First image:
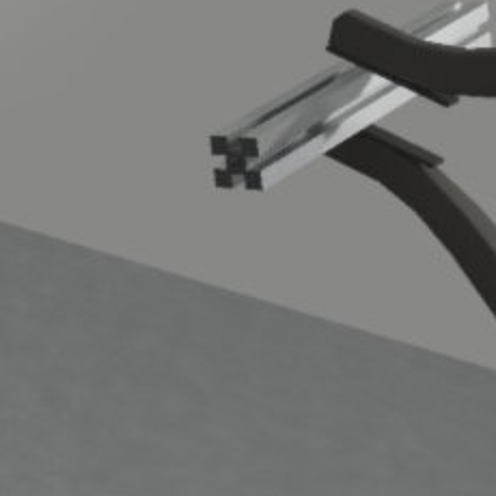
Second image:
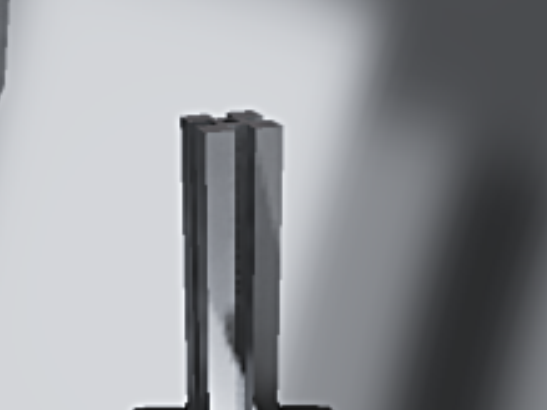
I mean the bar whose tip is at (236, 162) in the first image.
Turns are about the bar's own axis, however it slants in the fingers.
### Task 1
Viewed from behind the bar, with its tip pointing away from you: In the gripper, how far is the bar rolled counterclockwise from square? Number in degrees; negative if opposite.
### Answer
-20

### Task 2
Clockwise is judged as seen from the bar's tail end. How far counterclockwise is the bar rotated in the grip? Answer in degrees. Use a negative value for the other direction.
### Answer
-20

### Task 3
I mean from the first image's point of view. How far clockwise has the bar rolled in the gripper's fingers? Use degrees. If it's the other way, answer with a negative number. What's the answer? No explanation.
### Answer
-20

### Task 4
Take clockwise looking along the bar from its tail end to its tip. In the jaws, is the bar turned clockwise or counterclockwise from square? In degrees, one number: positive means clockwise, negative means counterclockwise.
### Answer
+20
